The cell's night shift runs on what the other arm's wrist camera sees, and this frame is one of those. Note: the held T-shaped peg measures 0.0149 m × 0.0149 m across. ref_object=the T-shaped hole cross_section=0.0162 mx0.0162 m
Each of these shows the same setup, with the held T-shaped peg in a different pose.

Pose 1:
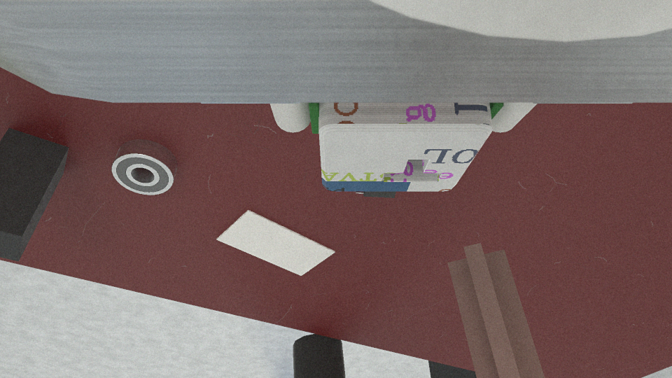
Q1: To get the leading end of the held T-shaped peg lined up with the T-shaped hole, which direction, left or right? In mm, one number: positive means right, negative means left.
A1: -14
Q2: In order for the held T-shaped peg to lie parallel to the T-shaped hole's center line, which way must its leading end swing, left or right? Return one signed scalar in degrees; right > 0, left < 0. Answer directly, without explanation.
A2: 9

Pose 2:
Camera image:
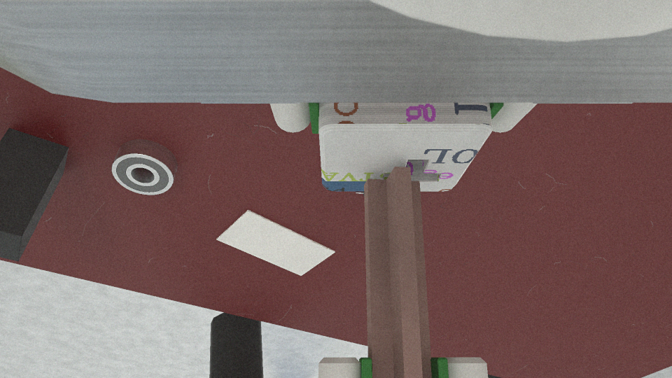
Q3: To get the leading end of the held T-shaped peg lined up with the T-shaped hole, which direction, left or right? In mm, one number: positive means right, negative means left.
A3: 5
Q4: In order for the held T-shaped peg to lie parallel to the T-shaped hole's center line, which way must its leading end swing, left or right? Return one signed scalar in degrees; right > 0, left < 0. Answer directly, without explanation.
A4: 0

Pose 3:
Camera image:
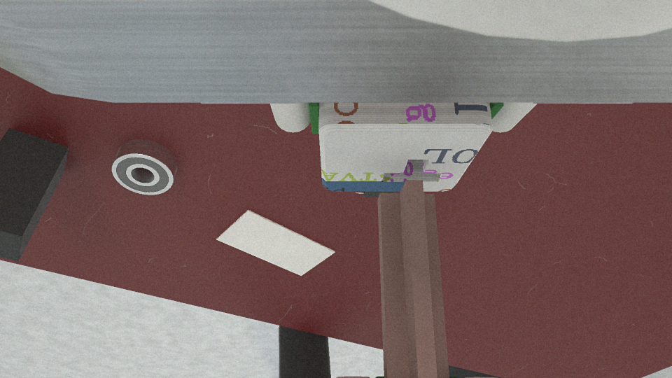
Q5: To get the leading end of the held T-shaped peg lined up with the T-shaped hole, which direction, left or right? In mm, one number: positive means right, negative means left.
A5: 2
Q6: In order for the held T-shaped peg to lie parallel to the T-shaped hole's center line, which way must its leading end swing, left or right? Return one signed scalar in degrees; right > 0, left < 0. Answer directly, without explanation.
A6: 0

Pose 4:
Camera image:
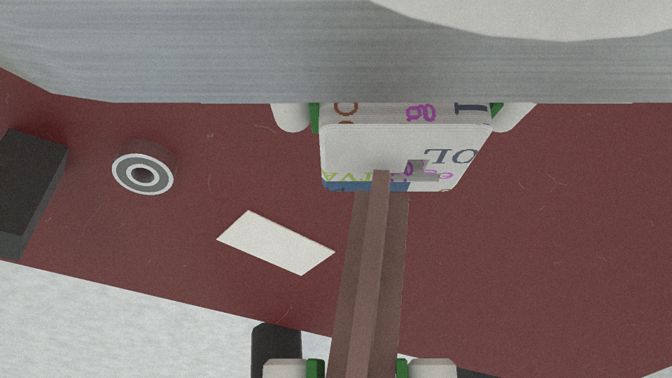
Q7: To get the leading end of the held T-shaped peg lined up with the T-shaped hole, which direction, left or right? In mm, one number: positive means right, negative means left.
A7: 9
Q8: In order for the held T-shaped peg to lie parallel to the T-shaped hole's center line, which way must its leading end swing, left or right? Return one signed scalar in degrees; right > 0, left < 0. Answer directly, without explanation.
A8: -6

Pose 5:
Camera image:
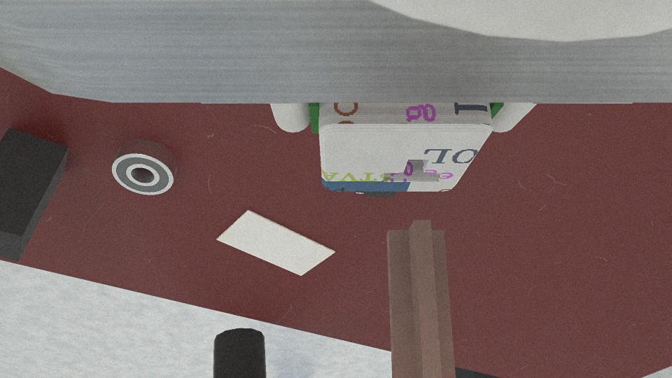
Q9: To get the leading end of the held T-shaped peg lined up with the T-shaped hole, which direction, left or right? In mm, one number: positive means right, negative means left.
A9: 0
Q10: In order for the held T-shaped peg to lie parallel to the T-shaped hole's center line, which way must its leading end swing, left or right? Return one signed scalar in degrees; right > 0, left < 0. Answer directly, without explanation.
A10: 0
